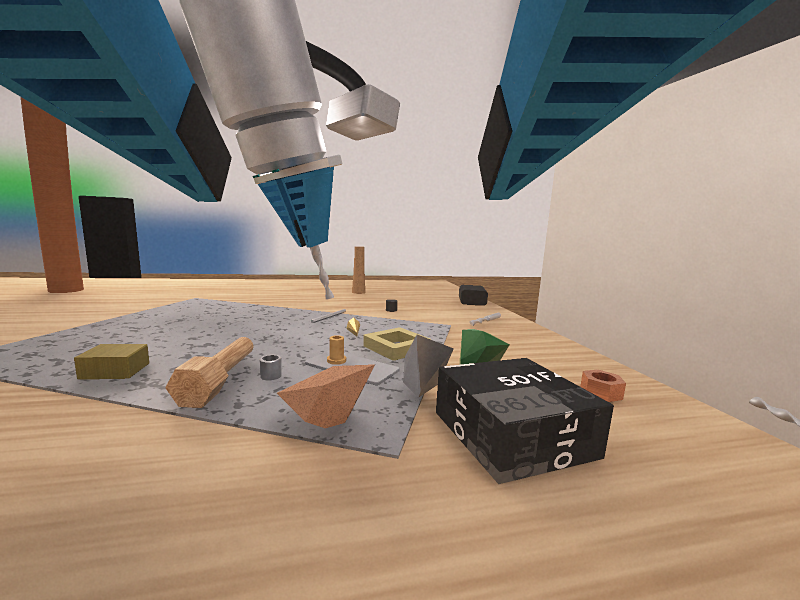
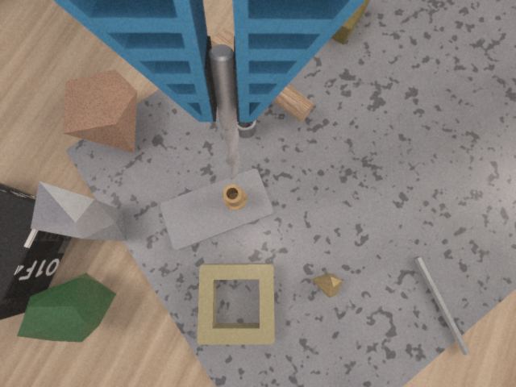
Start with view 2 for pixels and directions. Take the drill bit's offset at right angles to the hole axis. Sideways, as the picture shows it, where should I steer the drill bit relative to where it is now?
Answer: Further left
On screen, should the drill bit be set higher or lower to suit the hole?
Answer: lower
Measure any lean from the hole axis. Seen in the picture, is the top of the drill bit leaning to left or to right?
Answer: right
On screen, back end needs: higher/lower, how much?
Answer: Lower, 17°
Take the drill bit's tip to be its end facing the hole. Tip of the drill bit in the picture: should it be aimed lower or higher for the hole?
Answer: higher
